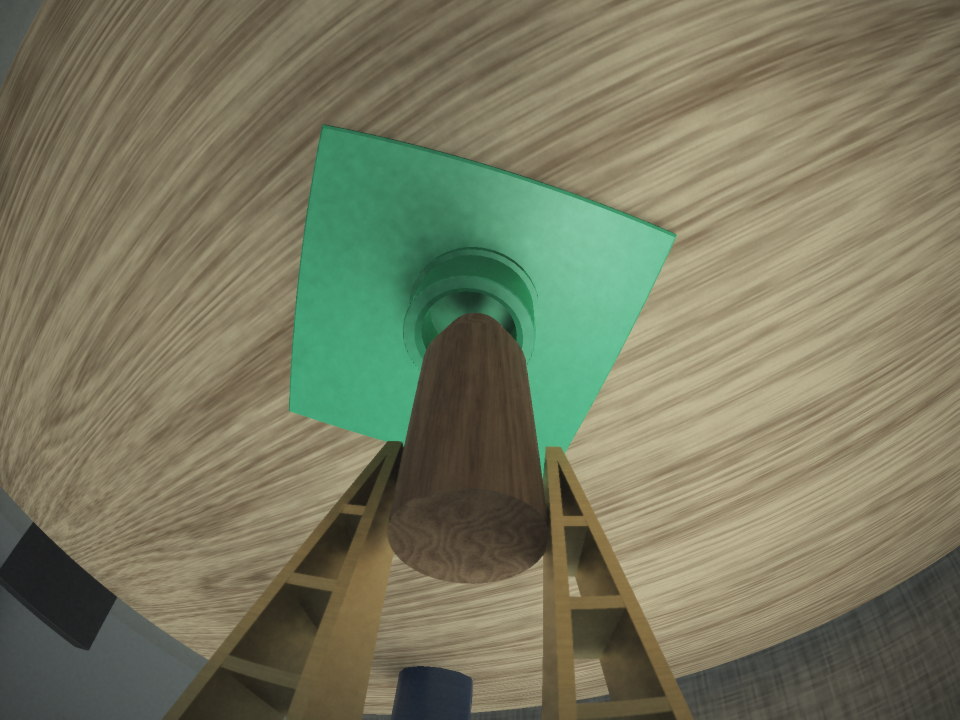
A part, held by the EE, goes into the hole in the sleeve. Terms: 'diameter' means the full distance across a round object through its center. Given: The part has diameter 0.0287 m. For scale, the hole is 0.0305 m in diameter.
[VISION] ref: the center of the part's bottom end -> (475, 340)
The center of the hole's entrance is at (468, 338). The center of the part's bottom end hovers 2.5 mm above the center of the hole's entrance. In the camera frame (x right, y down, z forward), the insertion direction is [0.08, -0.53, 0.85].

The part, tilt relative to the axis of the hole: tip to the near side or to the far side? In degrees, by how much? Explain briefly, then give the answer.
If it were straight, the part would be seen about 30° from end-on
It's seen about 28° from end-on
Its tail end leans 30 - 28 = 2° to the near side, so its tip points to the far side
Answer: far side, 2 degrees
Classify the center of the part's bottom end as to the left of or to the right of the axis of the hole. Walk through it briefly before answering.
Tip at (475, 340), hole at (468, 338)
Gap along the axis ≈ 2.5 mm
Pushed straight in, it lands at (476, 336)
Its miss has a component of 7.4 px right
Scale that way ≈ 3.19 px/mm
Offset = 7.4 / 3.19 = 2.3 mm
Answer: right
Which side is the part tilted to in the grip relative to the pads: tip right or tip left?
left
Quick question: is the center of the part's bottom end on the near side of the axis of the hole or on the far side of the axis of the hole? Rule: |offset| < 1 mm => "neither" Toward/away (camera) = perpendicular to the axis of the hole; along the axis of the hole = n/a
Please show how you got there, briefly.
Tip at (475, 340), hole at (468, 338)
Gap along the axis ≈ 2.5 mm
Pushed straight in, it lands at (476, 336)
Its miss has a component of 3.8 px to the near side
Scale that way ≈ 2.78 px/mm
Offset = 3.8 / 2.78 = 1.4 mm
Answer: near side
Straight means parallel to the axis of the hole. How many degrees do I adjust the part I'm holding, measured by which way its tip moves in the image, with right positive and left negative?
4°
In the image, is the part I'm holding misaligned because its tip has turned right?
No
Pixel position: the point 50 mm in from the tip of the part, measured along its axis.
(471, 449)
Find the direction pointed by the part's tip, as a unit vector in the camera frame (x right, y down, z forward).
[0.01, -0.51, 0.86]
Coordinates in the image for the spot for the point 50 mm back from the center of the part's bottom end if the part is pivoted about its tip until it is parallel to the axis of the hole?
(456, 452)
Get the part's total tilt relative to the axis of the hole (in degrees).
4 degrees
